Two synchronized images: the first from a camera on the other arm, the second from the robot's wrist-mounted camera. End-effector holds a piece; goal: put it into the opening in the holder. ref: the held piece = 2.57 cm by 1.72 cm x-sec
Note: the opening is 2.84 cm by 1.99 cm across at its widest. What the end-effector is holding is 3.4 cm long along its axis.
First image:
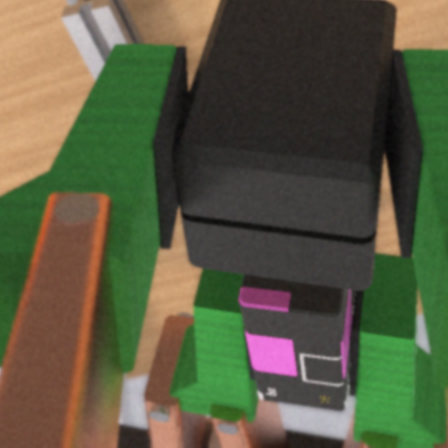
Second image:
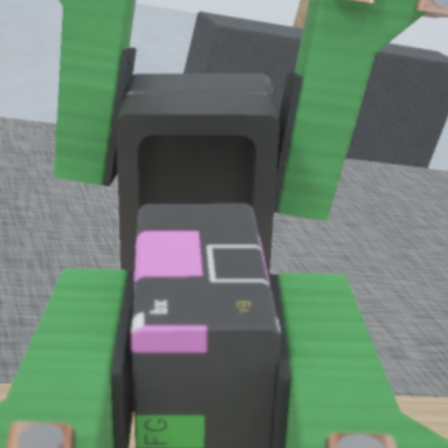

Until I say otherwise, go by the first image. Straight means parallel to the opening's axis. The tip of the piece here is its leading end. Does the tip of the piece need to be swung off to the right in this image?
Yes.

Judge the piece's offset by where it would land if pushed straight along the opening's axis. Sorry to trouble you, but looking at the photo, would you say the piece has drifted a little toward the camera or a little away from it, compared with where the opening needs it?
away

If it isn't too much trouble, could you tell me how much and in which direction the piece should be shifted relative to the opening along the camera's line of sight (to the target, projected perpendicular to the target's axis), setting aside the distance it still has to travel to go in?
2.0 mm toward the camera

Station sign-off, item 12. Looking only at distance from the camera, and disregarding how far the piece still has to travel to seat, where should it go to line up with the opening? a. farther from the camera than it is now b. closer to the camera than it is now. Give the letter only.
b
